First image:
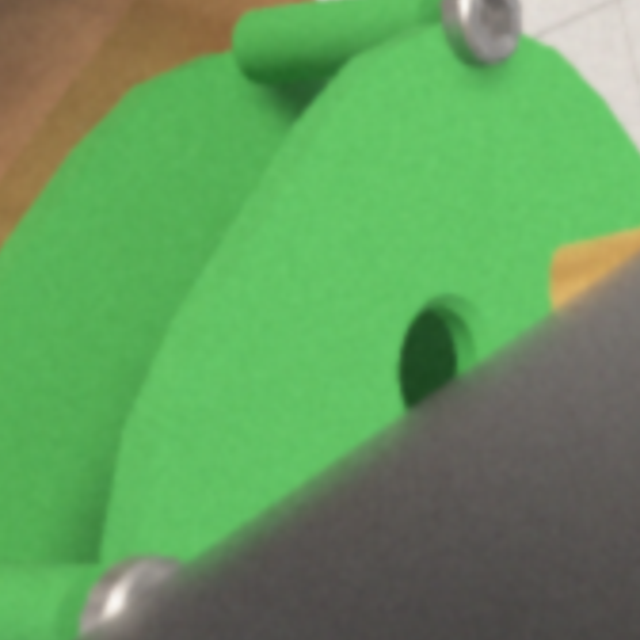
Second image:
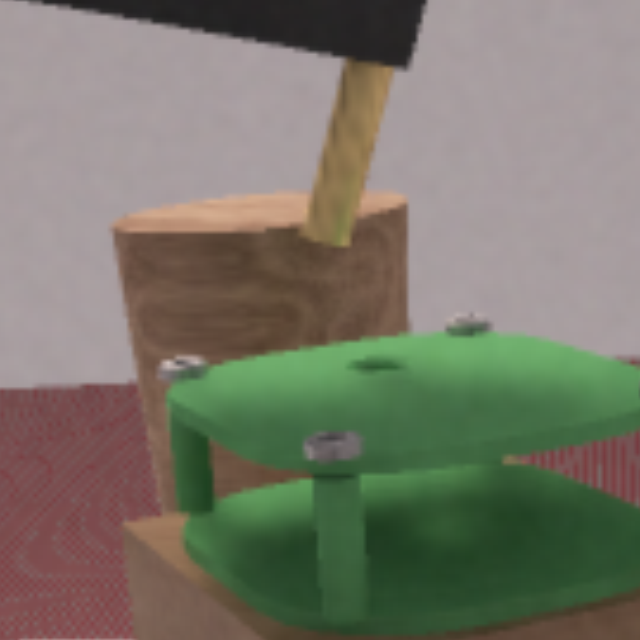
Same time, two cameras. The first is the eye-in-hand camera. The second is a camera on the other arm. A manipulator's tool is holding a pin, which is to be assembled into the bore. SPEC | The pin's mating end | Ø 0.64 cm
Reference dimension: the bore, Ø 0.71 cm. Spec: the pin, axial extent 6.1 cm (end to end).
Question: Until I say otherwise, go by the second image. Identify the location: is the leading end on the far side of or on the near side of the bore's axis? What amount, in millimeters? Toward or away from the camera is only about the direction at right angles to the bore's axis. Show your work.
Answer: The second image: leading end at [324, 240], bore at [379, 364]
The first image: leading end at [574, 306], bore at [448, 367]
Let g be the gap along the axis, d the offset away from the second image's camera, and s the offset to the right in the second image
s ≈ -5.6 mm
In the second image it looks 16.3 mm out along the axis: 0.98 g + 0.2 d = 16.3
In the first image it looks -2.9 mm across the axis (down is positive): -0.85 d - 0.52 s = -2.9
Solving: g = 15.2 mm, d = 6.8 mm
Final answer: far side, 6.8 mm
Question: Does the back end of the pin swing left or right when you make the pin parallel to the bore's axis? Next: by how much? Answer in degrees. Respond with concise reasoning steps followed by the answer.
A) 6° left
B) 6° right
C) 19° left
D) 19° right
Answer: Leading end at [324, 240]
20 mm back along its center line: [363, 89]
If it were straight, that would be at [312, 85]
The difference has a component of 50.8 px right
At about 7.89 px/mm, that's 50.8 / 7.89 = 6.4 mm
Its back end leans asin(6.4 / 20) = 19° that way, so its leading end points left
Final answer: C
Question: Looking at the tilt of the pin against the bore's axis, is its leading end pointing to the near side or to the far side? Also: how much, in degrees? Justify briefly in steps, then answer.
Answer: If it were straight, the pin would be seen about 82° from end-on
It's seen about 83° from end-on
Its back end leans 83 - 82 = 1° to the far side, so its leading end points to the near side
Final answer: near side, 1°
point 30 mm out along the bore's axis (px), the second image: [360, 126]
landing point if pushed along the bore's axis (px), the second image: [334, 357]
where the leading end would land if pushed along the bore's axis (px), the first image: [349, 317]
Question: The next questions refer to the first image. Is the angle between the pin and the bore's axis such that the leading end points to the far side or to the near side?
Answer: near side
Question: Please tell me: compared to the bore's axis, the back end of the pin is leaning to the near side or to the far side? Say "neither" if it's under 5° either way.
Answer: far side
